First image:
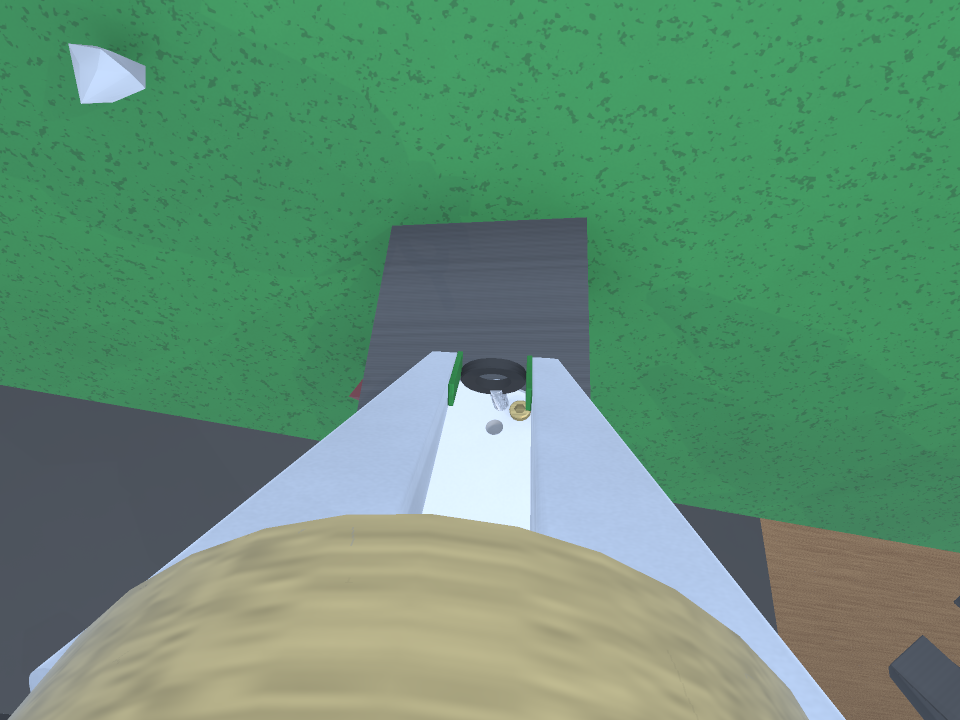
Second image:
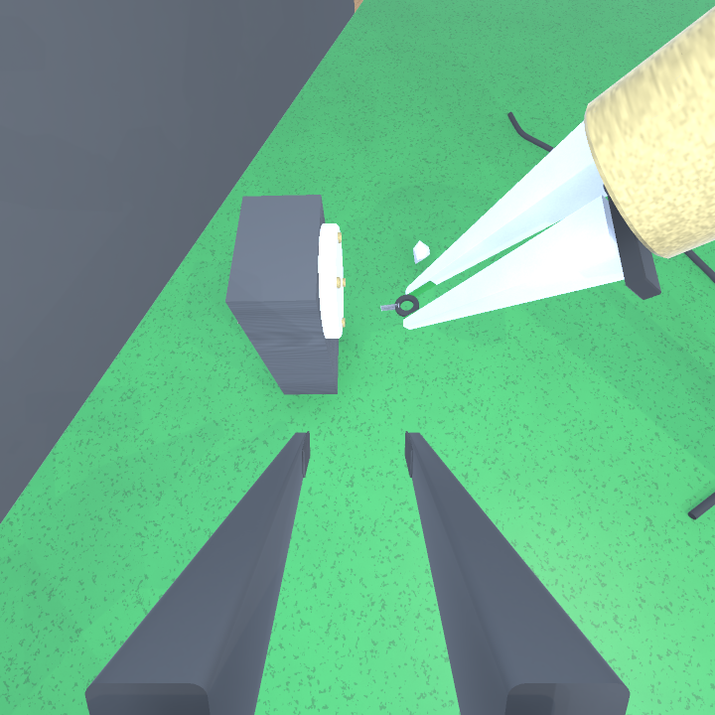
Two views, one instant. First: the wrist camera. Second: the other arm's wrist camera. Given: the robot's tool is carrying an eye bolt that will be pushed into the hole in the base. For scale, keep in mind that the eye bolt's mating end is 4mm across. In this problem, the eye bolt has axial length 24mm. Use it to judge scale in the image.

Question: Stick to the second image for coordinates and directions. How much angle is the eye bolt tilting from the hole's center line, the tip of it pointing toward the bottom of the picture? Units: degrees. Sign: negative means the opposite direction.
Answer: +5.1
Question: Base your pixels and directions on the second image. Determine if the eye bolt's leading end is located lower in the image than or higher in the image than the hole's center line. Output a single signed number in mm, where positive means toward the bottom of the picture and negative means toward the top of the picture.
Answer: -0.3
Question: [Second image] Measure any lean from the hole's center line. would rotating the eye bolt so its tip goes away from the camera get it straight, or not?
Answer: no
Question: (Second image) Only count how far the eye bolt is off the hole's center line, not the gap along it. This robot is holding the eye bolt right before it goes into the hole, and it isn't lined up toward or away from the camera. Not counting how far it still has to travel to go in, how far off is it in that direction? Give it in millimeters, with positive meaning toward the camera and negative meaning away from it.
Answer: +10.3 mm
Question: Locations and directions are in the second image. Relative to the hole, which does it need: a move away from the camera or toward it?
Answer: away
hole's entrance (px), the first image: (494, 427)
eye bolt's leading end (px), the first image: (501, 404)
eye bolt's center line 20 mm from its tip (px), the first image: (491, 370)
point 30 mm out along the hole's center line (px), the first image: (481, 367)
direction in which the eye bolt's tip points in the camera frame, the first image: [0.14, 0.45, 0.88]
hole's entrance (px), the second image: (341, 309)
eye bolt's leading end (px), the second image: (381, 308)
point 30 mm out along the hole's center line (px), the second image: (386, 308)
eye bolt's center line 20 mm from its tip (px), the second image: (412, 304)
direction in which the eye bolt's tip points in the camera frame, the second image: [-0.98, 0.08, 0.17]
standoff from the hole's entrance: 26.1 mm
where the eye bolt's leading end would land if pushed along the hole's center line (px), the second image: (340, 308)
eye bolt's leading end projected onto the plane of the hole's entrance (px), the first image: (510, 454)
